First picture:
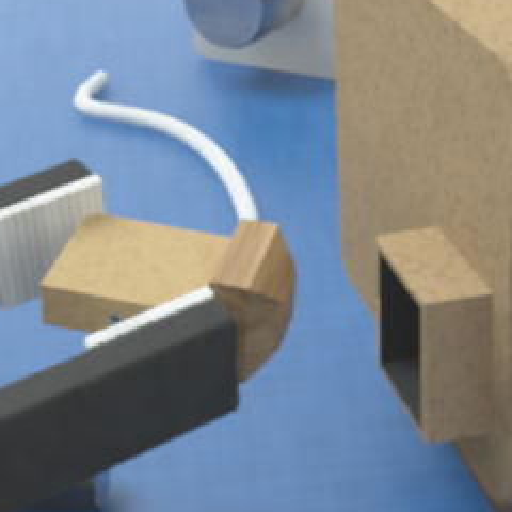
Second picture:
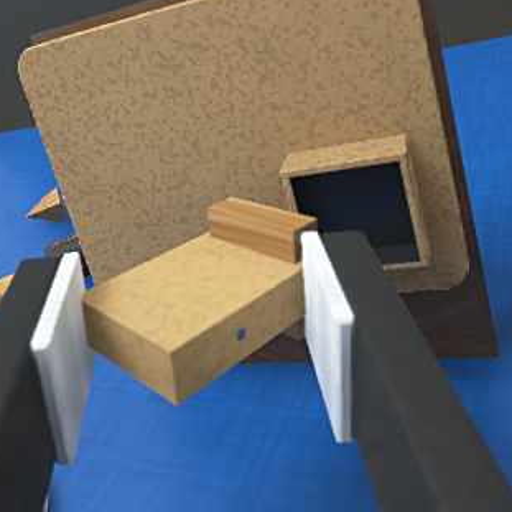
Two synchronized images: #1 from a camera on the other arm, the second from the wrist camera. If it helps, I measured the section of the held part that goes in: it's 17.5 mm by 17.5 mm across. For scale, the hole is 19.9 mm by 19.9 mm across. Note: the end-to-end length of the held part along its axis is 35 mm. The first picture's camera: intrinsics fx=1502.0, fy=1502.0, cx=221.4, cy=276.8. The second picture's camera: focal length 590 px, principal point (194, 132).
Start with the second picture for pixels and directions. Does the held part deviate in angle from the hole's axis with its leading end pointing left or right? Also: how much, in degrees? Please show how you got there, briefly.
Leading end at (291, 248)
30 mm back along its center line: (152, 328)
If it were straight, that would be at (249, 368)
The difference has a component of 109.0 px left
At about 7.78 px/mm, that's 109.0 / 7.78 = 14.0 mm
Its tail end leans asin(14.0 / 30) = 28° that way, so its leading end points right
Final answer: 28° right
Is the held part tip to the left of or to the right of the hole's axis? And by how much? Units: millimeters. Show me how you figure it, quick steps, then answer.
Leading end at (291, 248), hole at (353, 218)
Gap along the axis ≈ 14.5 mm
Pushed straight in, it lands at (304, 210)
Its miss has a component of 50.3 px left
Scale that way ≈ 5.52 px/mm
Offset = 50.3 / 5.52 = 9.1 mm
Final answer: 9.1 mm left
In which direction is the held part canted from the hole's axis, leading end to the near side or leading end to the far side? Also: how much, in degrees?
5° to the near side
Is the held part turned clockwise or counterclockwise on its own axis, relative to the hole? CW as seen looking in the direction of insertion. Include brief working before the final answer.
Across its leading end, its midline runs from (289, 223) to (292, 271)
Matched to the hole, that would run from (286, 223) to (295, 272)
So it's rolled about 9° clockwise
Final answer: Clockwise
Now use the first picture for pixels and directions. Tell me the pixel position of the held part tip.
(288, 308)
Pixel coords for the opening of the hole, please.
(399, 338)
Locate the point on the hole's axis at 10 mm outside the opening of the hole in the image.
(333, 348)
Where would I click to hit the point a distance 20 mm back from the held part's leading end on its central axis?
(160, 284)
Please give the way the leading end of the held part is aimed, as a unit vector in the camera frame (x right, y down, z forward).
[0.96, 0.18, -0.20]
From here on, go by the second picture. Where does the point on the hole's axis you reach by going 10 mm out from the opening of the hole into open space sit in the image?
(349, 245)
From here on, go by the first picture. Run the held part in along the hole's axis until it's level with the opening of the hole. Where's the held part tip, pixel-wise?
(381, 294)
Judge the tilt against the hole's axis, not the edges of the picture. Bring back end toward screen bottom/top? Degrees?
Toward screen bottom, 20°
